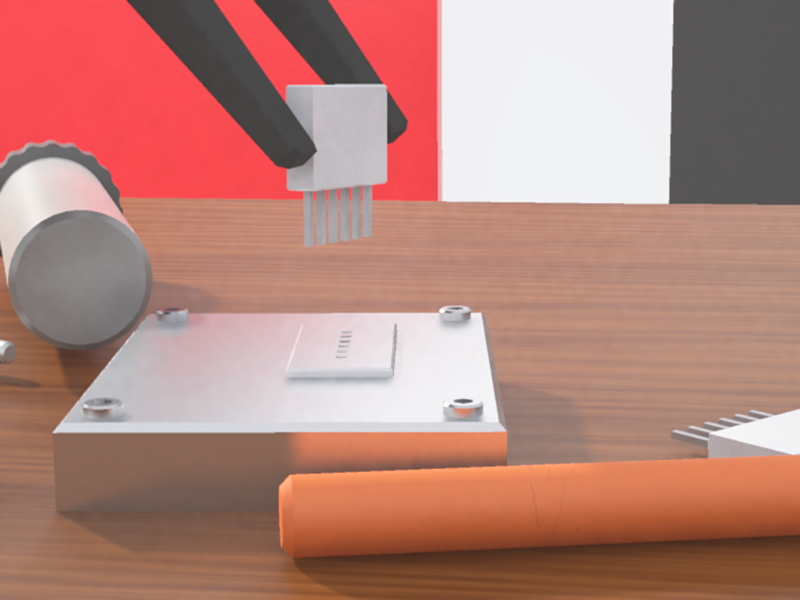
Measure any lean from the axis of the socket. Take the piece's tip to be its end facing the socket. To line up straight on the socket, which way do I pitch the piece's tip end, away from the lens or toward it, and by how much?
Away from the lens, 3.6°
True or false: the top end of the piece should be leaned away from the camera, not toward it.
False
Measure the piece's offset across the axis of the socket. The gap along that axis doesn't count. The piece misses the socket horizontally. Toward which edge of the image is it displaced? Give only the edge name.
left
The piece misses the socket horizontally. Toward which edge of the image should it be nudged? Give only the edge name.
right
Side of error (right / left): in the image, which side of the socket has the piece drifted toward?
Left
